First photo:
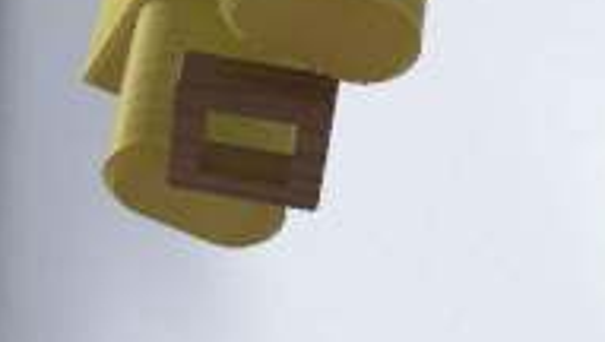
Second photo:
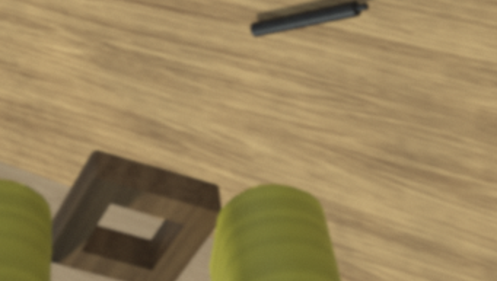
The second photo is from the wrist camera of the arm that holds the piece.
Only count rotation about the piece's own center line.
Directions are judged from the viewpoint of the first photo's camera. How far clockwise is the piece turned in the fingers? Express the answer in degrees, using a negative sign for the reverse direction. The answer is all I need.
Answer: -20
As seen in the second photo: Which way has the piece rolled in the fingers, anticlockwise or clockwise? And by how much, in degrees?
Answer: clockwise, 20 degrees
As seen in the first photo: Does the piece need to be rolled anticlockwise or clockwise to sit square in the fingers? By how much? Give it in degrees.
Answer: clockwise, 20 degrees
